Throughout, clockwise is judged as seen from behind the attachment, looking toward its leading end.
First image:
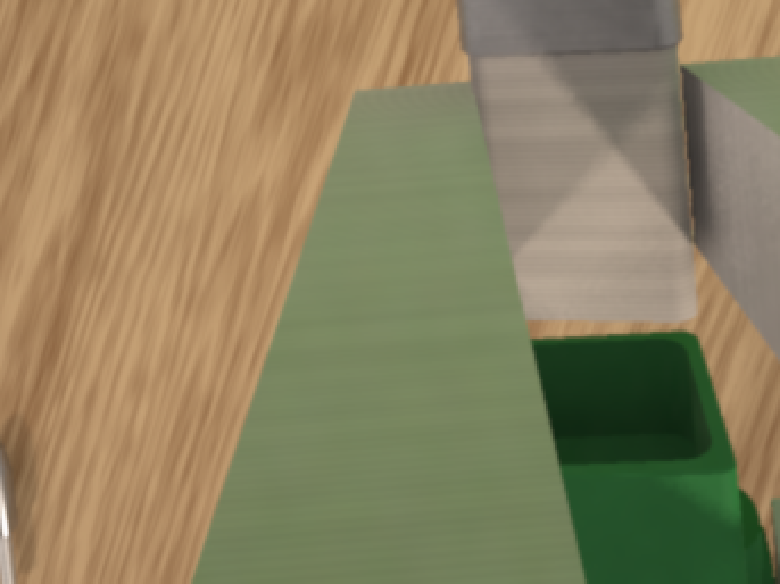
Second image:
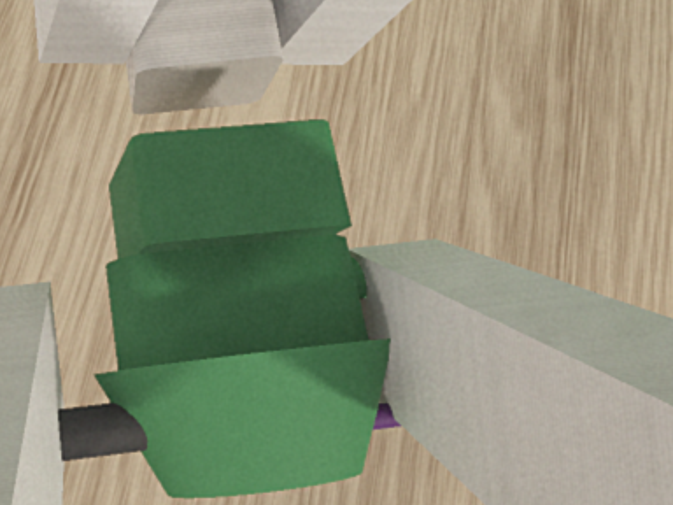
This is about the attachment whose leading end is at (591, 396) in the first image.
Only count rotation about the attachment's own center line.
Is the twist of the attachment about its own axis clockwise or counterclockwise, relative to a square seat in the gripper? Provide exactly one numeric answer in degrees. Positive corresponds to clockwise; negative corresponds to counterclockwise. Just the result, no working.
7
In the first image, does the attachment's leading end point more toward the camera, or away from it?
Toward
